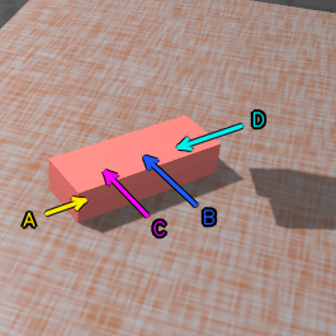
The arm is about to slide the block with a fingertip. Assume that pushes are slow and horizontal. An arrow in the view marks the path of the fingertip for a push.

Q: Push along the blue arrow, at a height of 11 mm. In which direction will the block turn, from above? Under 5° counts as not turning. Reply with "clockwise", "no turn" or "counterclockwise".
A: counterclockwise
